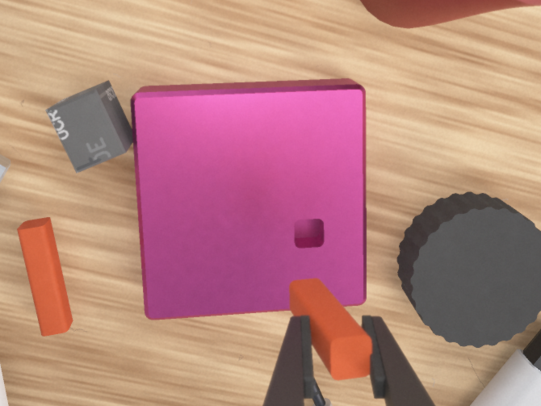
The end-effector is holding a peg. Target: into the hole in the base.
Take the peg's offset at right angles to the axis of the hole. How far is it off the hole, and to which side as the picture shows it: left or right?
6 mm to the left

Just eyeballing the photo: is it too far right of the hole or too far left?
It's too far left.

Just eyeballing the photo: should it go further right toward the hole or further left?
It should go further right.

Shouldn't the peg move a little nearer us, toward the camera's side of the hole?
Yes

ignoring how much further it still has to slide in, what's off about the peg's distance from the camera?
it's too far

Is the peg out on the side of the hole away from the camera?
Yes

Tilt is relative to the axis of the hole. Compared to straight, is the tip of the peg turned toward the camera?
No

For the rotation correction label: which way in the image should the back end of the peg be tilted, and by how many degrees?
Left, 9°

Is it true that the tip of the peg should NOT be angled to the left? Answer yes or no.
yes
